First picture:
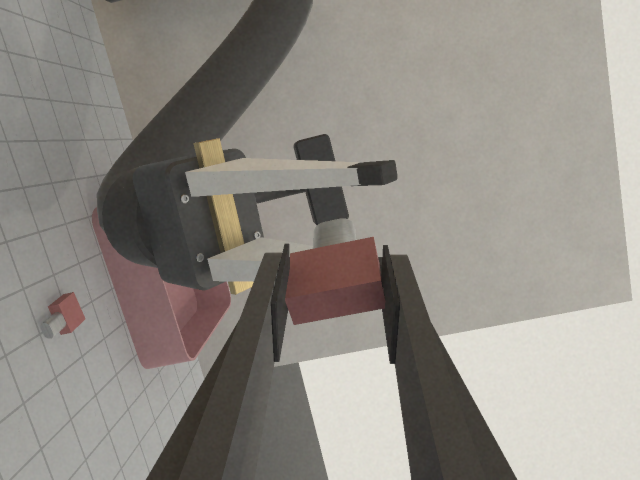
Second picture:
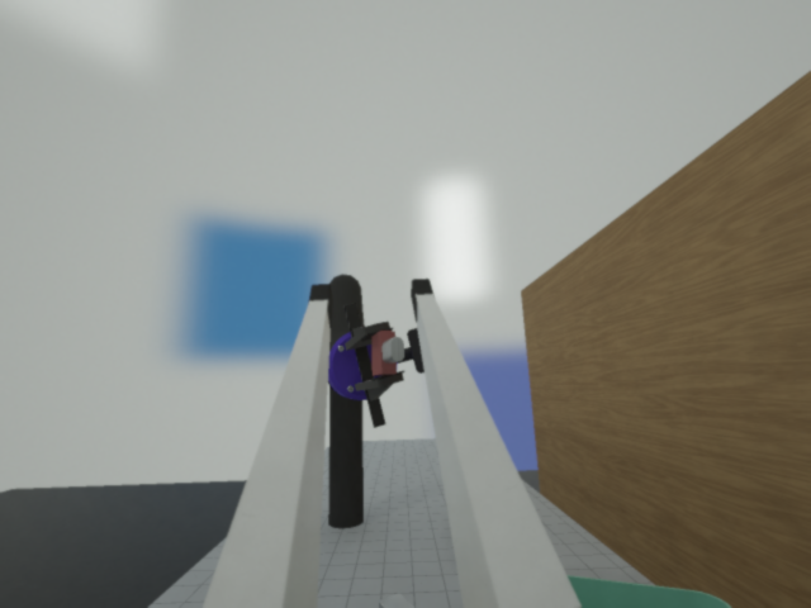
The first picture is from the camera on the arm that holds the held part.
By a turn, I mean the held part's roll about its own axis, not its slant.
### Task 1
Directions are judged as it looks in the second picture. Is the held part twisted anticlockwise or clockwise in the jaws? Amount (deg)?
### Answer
13° clockwise
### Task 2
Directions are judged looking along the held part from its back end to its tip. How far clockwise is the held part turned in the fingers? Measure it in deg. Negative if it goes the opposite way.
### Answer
-13
